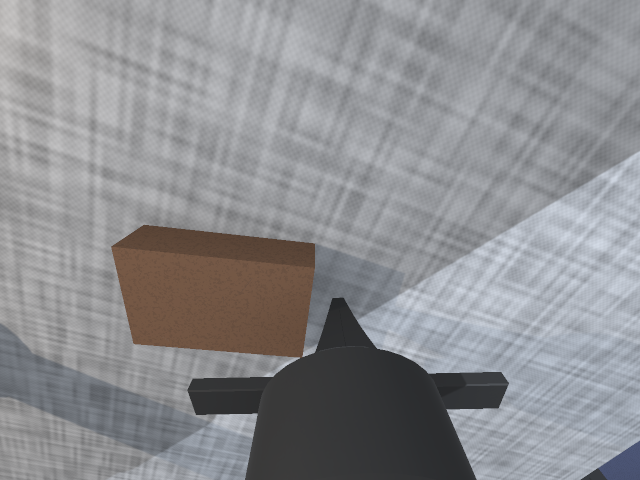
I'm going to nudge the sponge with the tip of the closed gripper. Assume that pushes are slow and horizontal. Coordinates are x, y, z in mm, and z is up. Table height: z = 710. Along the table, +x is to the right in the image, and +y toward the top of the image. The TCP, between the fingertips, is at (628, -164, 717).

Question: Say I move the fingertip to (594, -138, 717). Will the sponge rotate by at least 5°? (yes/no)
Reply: yes

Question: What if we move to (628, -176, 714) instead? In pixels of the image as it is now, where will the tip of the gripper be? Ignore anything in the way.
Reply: (336, 317)

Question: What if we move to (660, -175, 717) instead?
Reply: (388, 318)

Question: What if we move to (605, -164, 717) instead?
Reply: (297, 305)
